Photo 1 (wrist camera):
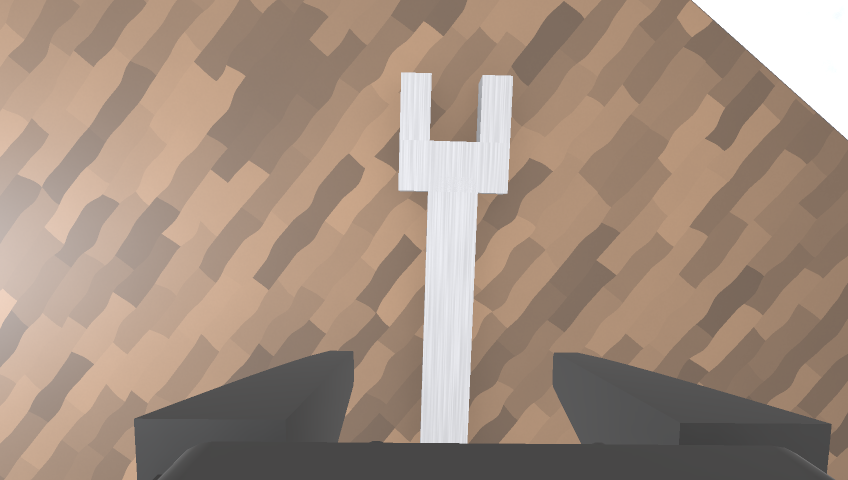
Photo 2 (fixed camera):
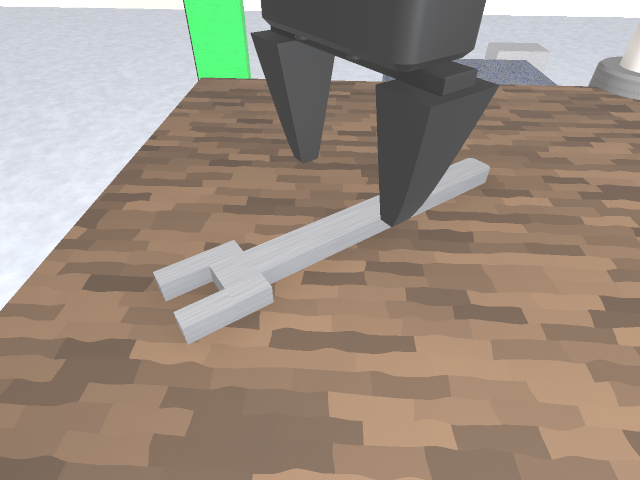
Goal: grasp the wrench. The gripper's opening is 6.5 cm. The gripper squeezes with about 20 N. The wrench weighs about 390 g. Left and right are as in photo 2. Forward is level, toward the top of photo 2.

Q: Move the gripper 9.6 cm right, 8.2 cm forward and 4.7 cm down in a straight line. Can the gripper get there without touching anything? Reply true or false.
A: false
